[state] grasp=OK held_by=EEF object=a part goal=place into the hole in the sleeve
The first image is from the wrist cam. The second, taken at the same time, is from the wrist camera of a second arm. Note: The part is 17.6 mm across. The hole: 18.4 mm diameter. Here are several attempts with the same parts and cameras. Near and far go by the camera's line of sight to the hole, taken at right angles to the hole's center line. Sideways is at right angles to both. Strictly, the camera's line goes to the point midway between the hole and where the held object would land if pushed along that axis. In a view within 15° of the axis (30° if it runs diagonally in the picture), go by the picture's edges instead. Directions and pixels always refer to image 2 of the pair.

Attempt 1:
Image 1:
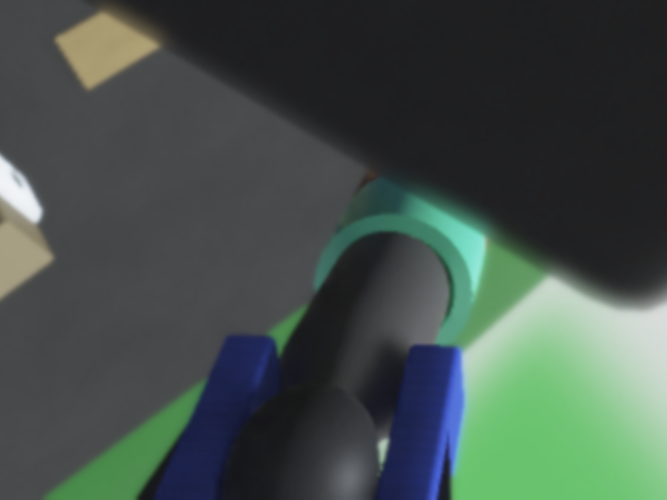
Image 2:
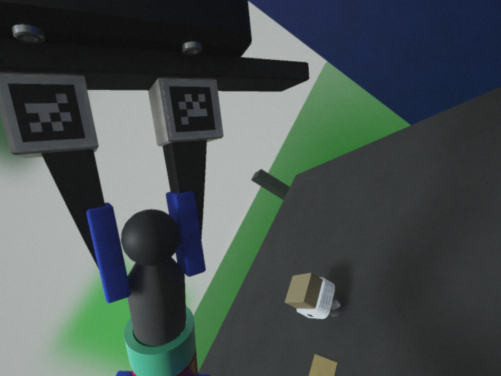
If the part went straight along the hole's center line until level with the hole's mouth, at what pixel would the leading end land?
[161, 328]
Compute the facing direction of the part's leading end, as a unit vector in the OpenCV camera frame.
[-0.07, 0.87, 0.49]

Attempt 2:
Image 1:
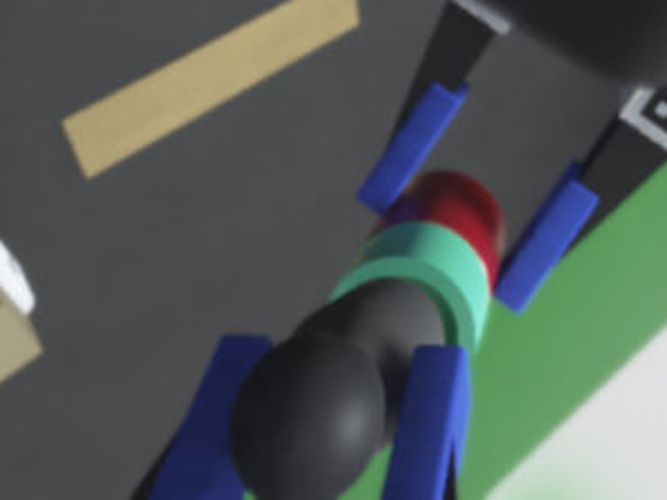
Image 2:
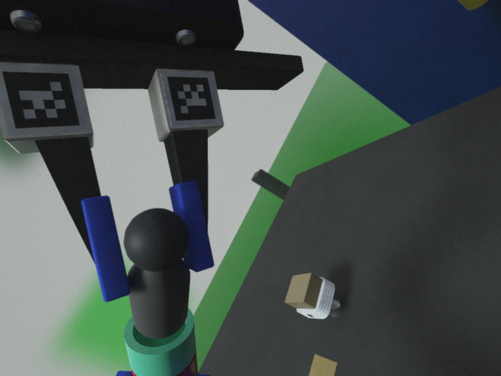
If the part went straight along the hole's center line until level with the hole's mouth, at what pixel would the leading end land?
[163, 330]
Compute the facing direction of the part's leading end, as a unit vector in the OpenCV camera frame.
[-0.16, 0.76, 0.63]

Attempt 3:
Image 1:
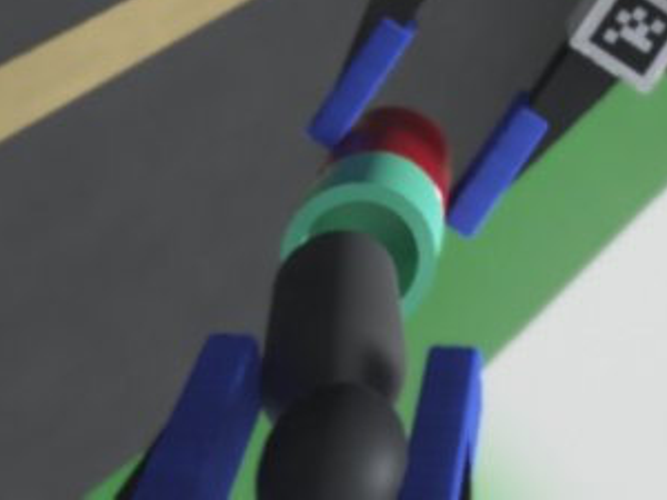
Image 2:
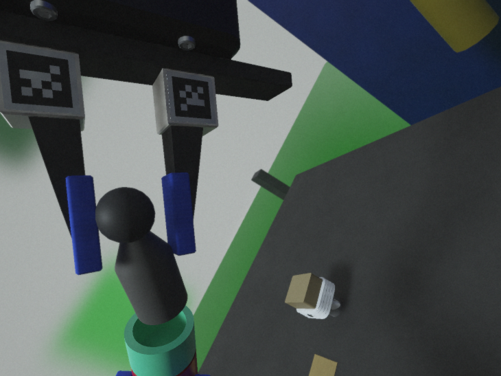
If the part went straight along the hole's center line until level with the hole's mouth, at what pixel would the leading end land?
[165, 322]
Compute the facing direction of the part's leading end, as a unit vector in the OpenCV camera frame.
[0.15, 0.87, 0.48]

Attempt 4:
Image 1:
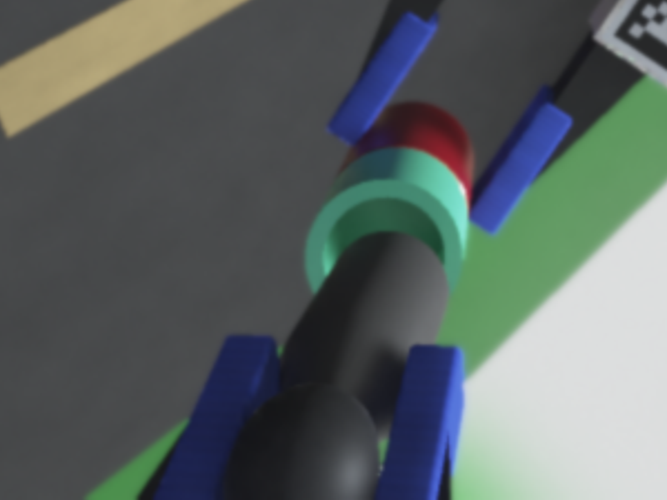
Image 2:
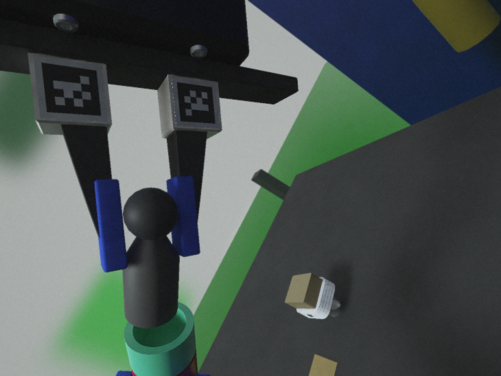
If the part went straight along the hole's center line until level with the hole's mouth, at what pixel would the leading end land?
[154, 323]
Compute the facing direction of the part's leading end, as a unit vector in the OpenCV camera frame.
[-0.11, 0.93, 0.36]

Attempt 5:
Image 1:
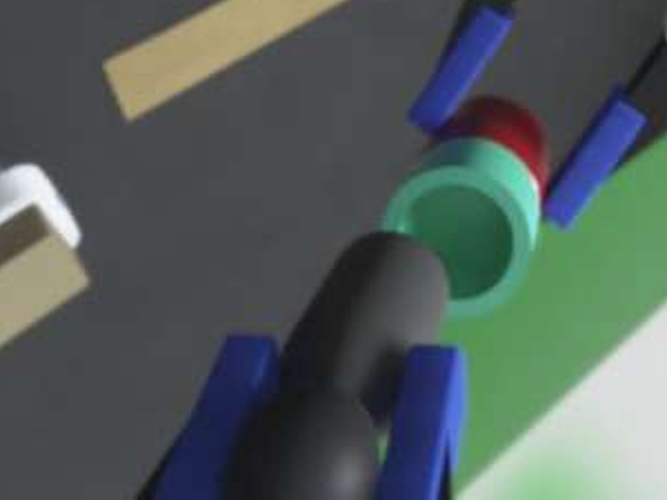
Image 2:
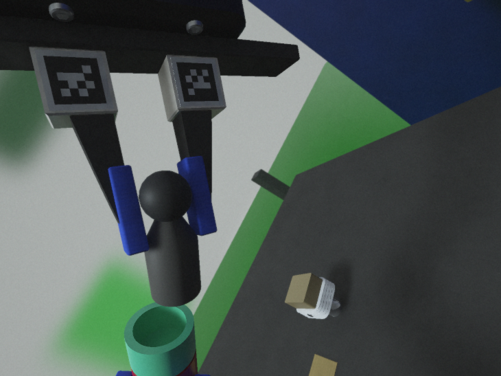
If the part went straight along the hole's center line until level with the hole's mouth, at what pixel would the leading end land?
[179, 312]
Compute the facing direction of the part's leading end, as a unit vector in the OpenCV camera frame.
[0.00, 0.92, 0.40]
